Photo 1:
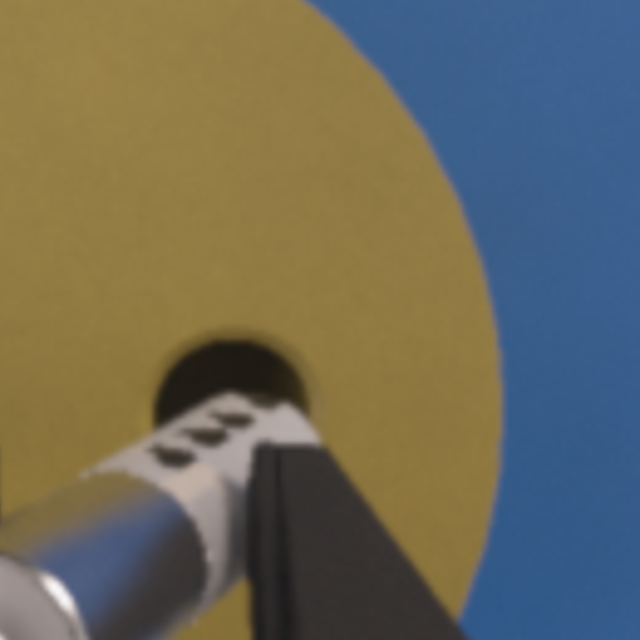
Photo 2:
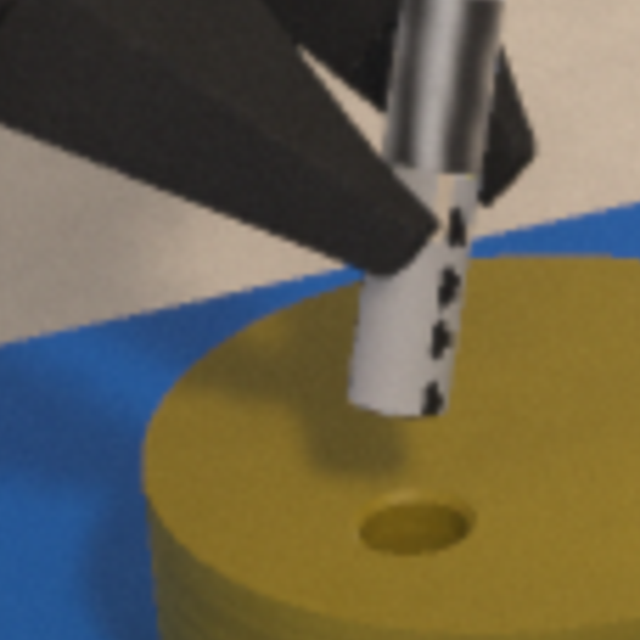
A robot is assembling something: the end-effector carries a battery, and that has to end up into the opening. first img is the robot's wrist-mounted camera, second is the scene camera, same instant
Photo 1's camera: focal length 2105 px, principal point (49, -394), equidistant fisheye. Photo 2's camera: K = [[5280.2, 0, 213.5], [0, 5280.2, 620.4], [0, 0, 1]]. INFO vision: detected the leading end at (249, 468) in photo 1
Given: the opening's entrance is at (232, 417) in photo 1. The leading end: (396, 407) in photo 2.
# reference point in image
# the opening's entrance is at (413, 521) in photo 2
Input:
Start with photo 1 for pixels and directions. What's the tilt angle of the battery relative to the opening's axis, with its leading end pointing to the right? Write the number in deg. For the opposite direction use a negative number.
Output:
22
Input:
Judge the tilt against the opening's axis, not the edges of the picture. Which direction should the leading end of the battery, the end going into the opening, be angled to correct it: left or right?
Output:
left
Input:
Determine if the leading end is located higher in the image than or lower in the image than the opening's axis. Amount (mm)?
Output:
lower, 1 mm
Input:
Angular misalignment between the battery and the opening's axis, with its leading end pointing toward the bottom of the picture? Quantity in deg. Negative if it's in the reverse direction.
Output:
-1
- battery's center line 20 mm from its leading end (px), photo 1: (149, 539)
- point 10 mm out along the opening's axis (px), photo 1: (245, 443)
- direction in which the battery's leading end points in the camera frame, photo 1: [0.37, 0.18, 0.91]
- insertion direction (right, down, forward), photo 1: [0.00, 0.21, 0.98]
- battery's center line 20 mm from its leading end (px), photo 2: (423, 217)
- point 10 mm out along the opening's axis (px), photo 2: (407, 439)
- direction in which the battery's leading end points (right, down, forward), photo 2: [-0.13, 0.96, 0.23]
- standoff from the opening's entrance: 13 mm
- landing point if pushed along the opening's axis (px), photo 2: (404, 519)
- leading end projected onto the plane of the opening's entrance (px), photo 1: (231, 432)
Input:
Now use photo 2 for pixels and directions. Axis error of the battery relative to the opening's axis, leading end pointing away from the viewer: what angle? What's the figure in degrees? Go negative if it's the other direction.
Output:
-18
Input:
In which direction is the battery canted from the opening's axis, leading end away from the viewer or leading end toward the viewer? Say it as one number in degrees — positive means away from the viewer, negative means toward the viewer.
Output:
-18
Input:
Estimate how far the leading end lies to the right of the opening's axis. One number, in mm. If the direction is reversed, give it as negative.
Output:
-1
